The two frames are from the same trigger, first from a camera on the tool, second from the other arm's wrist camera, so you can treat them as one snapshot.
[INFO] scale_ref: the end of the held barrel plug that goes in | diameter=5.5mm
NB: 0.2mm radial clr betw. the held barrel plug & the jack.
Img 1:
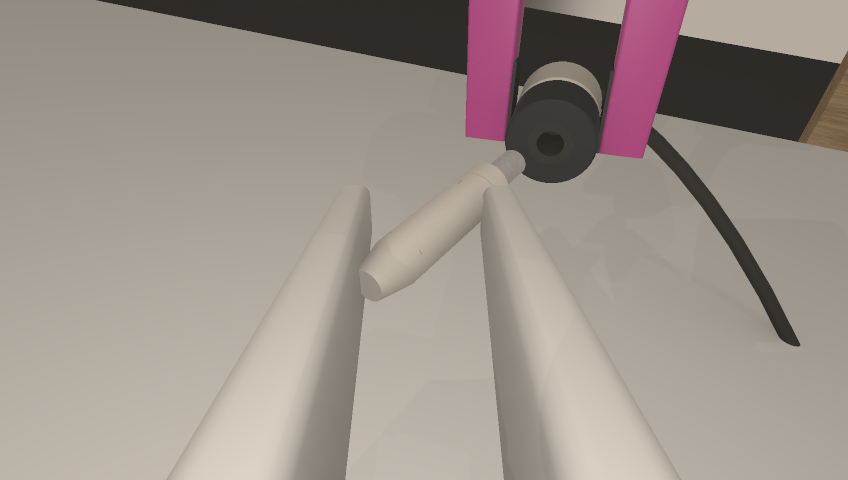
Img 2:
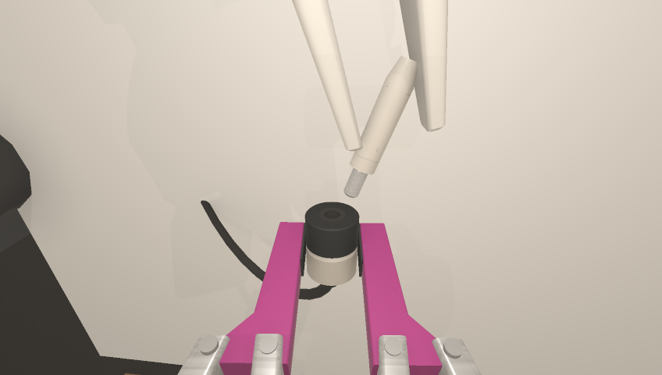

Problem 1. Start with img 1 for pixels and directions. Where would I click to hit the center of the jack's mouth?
(550, 143)
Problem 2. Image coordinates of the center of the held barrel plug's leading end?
(515, 160)
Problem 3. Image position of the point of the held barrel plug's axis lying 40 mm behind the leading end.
(397, 260)
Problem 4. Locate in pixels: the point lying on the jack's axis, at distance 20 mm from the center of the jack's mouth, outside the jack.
(539, 189)
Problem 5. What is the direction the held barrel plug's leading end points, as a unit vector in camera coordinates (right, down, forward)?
[0.59, -0.50, 0.63]
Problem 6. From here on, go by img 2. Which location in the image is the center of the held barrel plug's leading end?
(349, 194)
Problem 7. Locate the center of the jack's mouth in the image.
(332, 214)
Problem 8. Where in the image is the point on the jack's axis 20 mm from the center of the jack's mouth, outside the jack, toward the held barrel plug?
(332, 163)
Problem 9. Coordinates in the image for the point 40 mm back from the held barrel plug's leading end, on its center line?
(399, 84)
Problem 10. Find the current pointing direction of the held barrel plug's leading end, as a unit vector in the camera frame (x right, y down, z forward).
[-0.35, 0.85, 0.39]
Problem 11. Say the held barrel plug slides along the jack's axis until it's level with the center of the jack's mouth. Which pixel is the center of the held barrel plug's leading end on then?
(349, 213)
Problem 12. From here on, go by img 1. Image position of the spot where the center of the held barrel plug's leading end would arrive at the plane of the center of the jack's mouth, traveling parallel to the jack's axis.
(520, 144)
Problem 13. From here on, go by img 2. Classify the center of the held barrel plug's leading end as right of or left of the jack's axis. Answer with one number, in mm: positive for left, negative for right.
-6
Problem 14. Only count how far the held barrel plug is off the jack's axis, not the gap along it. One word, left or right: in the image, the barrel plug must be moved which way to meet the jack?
left
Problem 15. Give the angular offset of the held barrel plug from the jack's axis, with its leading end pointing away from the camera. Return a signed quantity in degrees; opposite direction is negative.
-3
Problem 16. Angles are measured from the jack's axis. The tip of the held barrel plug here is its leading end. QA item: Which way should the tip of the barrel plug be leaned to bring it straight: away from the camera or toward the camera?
The tip should be leaned 3° away from the camera.
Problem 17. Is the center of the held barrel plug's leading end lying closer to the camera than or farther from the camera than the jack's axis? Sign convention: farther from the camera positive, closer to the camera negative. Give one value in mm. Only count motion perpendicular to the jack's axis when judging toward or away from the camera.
1
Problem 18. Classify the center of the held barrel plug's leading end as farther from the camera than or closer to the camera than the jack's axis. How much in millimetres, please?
Farther, 1 mm
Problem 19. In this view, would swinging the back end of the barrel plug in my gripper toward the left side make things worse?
No
